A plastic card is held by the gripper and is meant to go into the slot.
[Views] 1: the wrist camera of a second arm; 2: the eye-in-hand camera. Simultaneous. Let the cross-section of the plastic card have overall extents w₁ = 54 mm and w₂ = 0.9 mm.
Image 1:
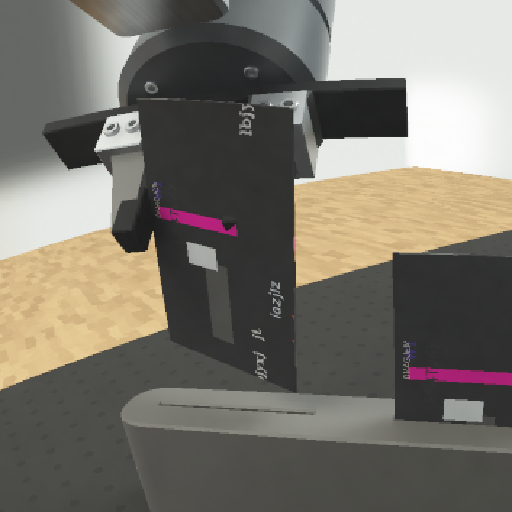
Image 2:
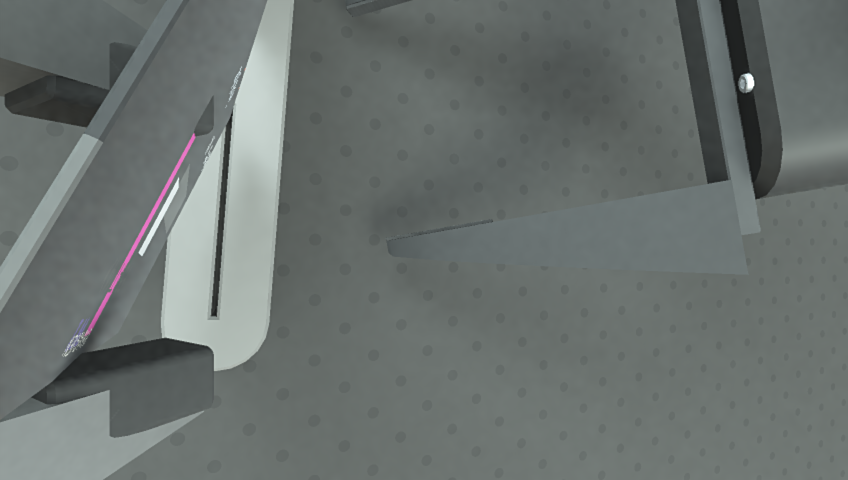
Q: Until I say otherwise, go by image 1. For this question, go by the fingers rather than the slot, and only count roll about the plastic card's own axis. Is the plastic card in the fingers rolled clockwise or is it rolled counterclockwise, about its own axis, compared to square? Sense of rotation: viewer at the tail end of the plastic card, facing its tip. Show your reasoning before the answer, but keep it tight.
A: Across its tip, its midline runs from (174, 341) to (293, 391)
Square in the fingers, that would run from (158, 358) to (305, 371)
So it's rolled about 24° clockwise
Answer: clockwise
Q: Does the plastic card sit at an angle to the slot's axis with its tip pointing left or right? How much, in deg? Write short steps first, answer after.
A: Tip at (229, 364)
50 mm back along its center line: (215, 224)
If it were straight, that would be at (206, 216)
The difference has a component of 7.5 px right
At about 3.45 px/mm, that's 7.5 / 3.45 = 2.2 mm
Its tail end leans asin(2.2 / 50) = 3° that way, so its tip points left
Answer: left, 3°
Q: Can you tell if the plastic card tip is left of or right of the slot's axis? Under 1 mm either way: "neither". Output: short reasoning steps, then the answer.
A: Tip at (229, 364), slot at (232, 407)
Gap along the axis ≈ 11.4 mm
Pushed straight in, it lands at (234, 394)
Its miss has a component of 3.8 px right
Scale that way ≈ 2.99 px/mm
Offset = 3.8 / 2.99 = 1.3 mm
Answer: right
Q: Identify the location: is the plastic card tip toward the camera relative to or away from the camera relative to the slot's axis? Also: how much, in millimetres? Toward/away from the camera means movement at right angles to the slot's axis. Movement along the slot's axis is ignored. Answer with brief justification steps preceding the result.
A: Tip at (229, 364), slot at (232, 407)
Gap along the axis ≈ 11.4 mm
Pushed straight in, it lands at (234, 394)
Its miss has a component of 12.6 px away from the camera
Scale that way ≈ 1.46 px/mm
Offset = 12.6 / 1.46 = 8.6 mm
Answer: away, 8.6 mm
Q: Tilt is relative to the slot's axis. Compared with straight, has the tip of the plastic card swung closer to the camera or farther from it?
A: farther
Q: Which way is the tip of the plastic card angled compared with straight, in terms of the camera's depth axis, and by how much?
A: Away from the camera, 11°
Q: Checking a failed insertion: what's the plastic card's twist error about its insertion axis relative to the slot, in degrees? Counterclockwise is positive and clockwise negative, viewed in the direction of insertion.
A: -19°
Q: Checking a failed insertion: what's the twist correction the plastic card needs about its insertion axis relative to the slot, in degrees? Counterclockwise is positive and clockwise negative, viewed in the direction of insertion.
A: 19°
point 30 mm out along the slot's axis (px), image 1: (218, 323)
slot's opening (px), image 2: (221, 210)
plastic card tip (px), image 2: (176, 216)
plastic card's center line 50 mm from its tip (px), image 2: (177, 158)
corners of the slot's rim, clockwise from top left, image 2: (226, 108), (233, 109), (216, 313), (210, 313)
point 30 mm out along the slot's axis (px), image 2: (209, 202)
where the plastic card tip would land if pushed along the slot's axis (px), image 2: (184, 217)
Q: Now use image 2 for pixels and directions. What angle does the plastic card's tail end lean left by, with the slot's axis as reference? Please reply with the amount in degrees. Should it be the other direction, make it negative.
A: -9
